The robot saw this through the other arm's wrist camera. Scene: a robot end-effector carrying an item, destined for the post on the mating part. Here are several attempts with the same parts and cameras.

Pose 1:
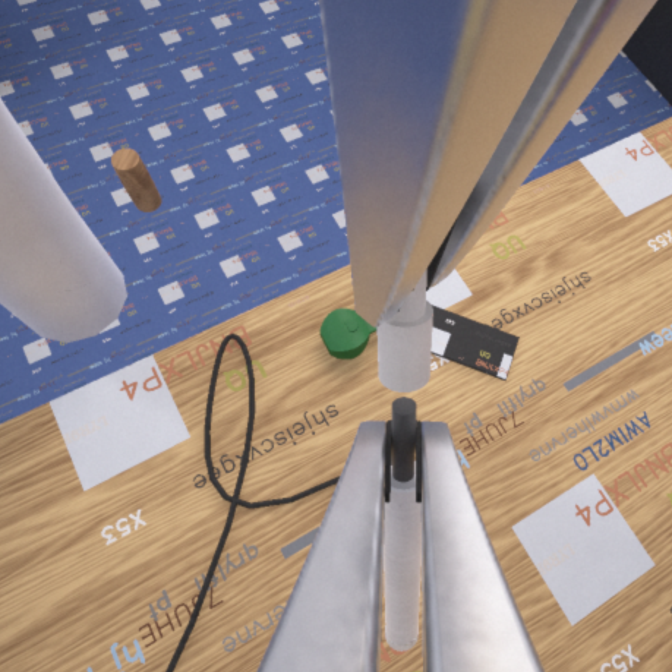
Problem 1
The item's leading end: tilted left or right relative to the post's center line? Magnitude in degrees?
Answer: 0 degrees

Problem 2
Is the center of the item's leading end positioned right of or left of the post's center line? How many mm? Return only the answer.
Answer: 0.0 mm

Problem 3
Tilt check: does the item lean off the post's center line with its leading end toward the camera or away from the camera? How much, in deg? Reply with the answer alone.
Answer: 0 degrees

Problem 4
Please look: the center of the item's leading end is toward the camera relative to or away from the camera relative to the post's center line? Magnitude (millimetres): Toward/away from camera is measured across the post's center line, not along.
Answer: 0.0 mm

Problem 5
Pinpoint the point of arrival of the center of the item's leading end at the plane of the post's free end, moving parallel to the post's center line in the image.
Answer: (404, 405)

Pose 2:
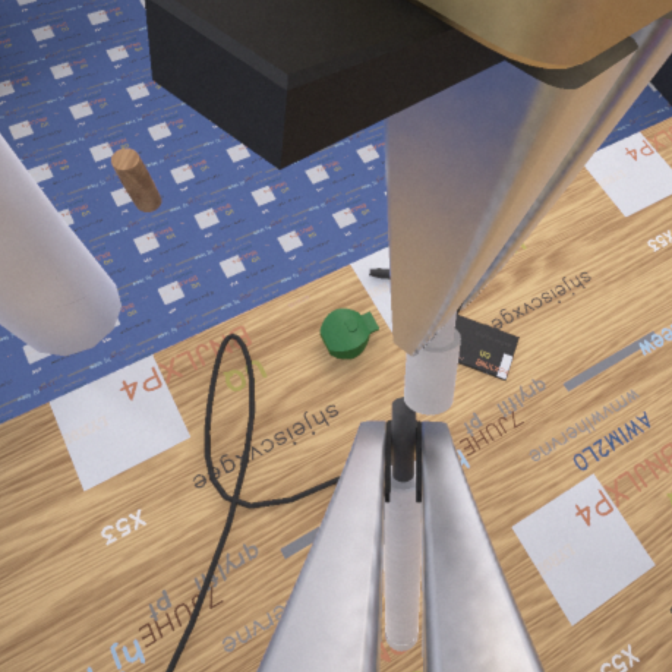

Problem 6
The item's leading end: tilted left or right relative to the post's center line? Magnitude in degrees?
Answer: left, 2 degrees

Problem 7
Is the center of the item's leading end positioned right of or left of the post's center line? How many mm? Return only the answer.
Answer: right, 5.4 mm

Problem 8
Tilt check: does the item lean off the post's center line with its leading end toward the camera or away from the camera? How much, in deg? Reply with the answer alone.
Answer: toward, 3 degrees

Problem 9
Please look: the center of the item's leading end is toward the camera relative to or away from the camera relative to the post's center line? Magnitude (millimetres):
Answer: away, 1.2 mm

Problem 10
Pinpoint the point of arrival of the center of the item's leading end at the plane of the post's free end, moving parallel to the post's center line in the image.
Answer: (428, 402)

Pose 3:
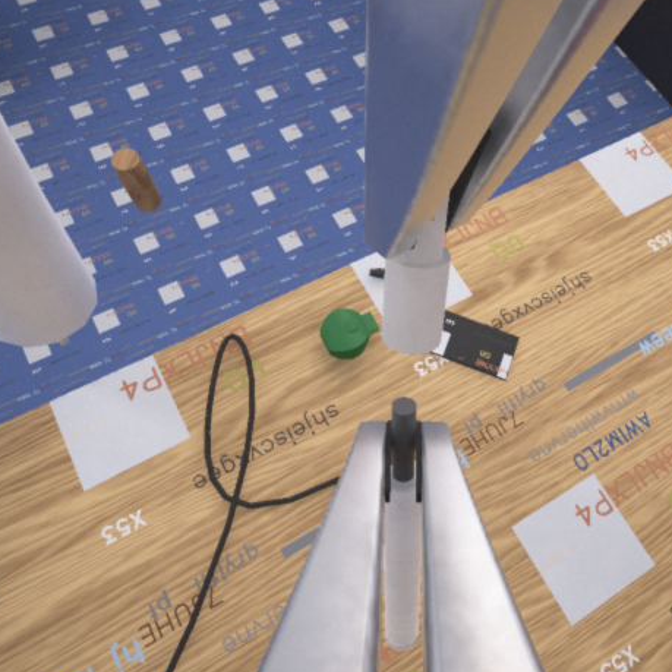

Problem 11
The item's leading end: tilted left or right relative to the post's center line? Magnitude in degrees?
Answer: left, 3 degrees

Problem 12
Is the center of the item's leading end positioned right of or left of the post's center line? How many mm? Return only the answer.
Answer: right, 1.3 mm

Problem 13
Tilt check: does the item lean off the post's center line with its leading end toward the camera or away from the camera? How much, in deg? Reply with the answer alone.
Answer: toward, 5 degrees

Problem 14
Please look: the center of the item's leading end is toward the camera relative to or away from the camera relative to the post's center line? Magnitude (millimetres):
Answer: toward, 8.2 mm

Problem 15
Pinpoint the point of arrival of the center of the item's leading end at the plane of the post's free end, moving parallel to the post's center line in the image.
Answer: (409, 433)

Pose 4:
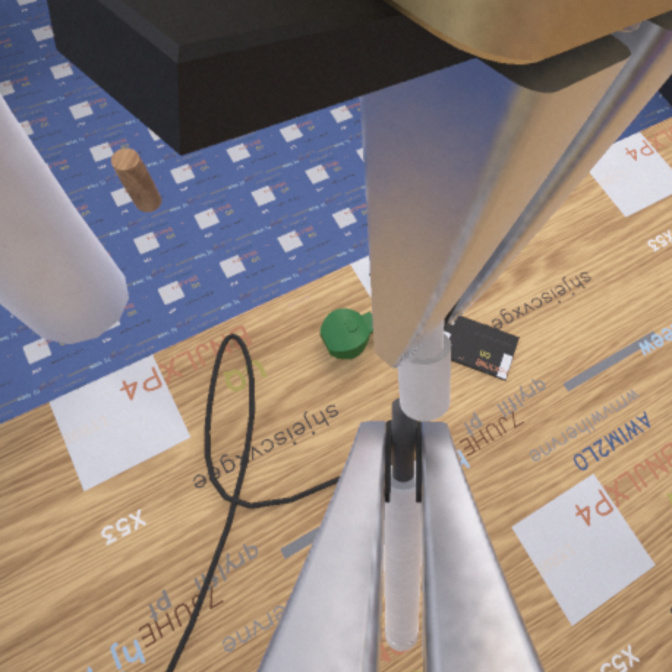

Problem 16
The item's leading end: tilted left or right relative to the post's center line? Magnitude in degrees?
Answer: right, 2 degrees

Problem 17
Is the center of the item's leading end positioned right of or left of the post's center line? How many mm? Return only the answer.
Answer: right, 4.7 mm

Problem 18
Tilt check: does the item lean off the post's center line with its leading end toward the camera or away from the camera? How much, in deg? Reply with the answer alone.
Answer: away, 4 degrees

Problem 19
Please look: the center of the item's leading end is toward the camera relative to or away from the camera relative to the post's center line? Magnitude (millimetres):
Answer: toward, 0.7 mm

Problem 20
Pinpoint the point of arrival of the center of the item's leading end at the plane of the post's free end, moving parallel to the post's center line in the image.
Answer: (424, 408)

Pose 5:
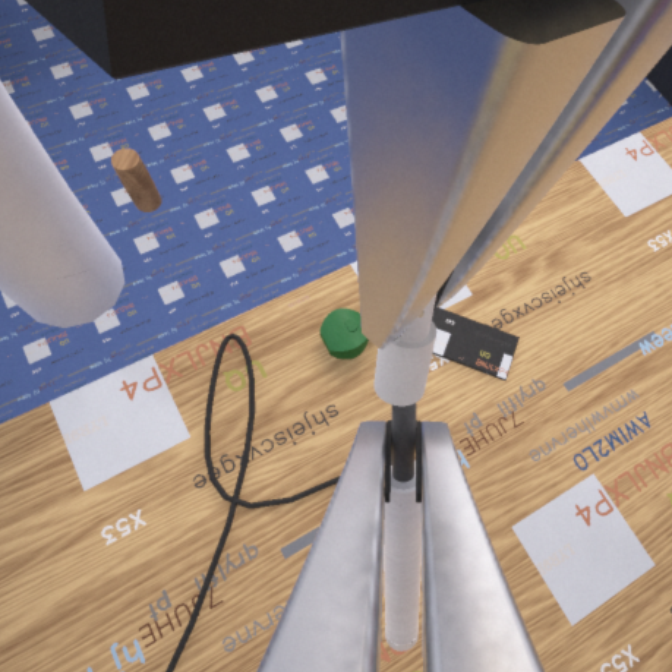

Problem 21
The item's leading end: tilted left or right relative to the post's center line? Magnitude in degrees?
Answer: left, 6 degrees

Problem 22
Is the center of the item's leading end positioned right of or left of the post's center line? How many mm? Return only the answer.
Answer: left, 1.1 mm

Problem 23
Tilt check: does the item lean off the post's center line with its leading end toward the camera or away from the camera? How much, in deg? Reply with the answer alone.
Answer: away, 5 degrees

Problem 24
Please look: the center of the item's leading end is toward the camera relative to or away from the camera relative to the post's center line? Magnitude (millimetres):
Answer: toward, 0.6 mm

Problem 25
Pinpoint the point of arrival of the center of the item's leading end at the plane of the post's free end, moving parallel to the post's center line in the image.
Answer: (399, 407)

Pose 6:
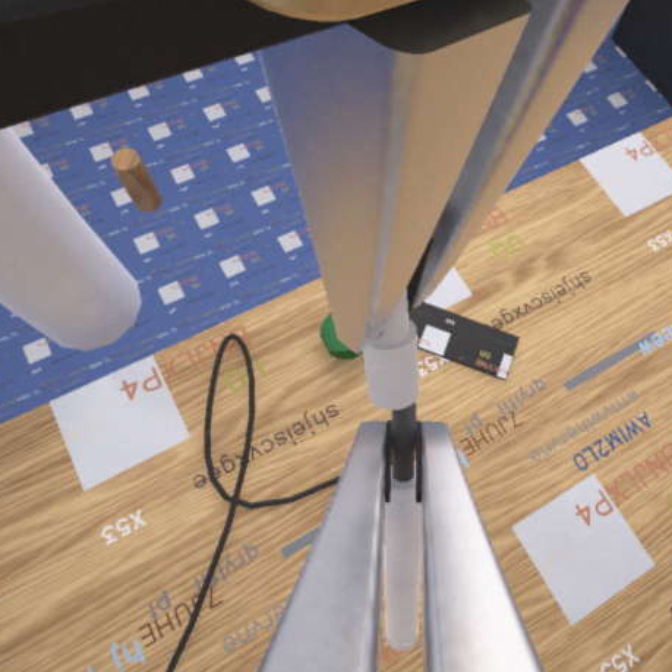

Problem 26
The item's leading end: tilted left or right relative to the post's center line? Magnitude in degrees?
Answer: right, 3 degrees

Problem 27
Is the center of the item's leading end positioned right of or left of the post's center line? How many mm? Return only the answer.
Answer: left, 2.2 mm

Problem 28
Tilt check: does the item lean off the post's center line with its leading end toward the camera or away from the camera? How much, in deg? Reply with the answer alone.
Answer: away, 2 degrees

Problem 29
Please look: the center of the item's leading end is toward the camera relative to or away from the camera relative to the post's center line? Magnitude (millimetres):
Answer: toward, 0.6 mm

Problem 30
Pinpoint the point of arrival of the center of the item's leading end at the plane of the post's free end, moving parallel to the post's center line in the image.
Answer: (394, 407)

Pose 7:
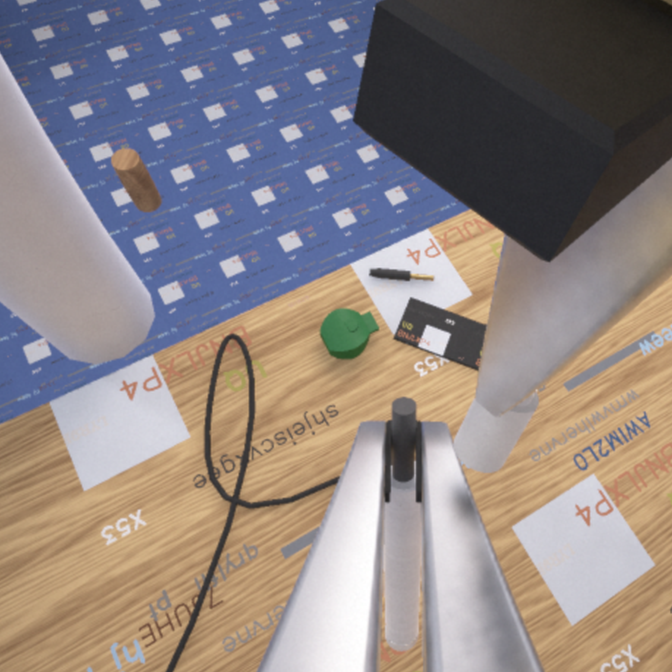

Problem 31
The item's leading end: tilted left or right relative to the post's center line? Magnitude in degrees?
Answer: left, 15 degrees

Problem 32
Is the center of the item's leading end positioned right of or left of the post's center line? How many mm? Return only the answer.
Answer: right, 16.6 mm

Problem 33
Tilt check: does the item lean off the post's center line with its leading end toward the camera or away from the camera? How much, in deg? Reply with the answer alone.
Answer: toward, 3 degrees

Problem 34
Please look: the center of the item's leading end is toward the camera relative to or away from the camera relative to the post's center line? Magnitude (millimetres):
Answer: toward, 13.3 mm

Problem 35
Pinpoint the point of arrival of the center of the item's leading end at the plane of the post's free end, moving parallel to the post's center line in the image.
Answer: (477, 457)

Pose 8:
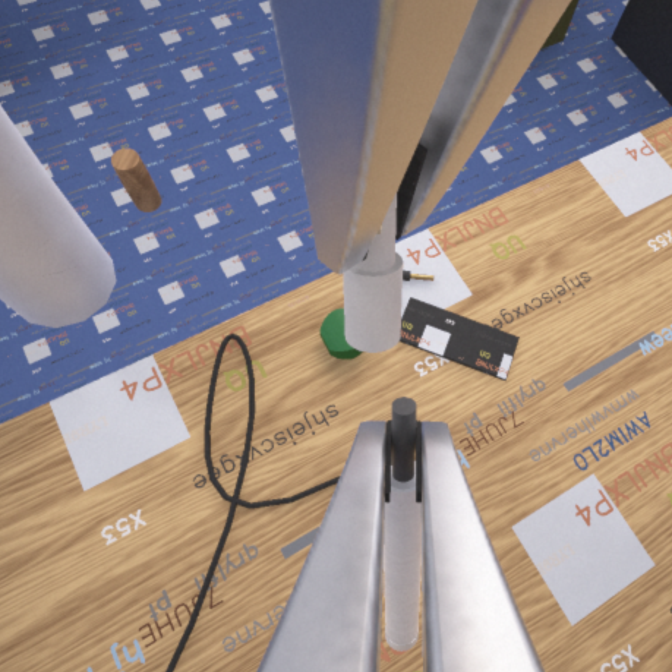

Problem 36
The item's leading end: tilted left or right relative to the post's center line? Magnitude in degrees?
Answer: left, 2 degrees

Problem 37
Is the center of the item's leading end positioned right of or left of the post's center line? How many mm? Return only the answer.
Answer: left, 6.5 mm

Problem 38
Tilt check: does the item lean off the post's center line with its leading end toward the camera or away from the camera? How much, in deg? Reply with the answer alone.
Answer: toward, 2 degrees

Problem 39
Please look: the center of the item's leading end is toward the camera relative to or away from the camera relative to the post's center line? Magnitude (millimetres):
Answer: toward, 0.5 mm

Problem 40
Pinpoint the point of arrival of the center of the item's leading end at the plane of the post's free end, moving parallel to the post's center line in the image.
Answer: (375, 408)
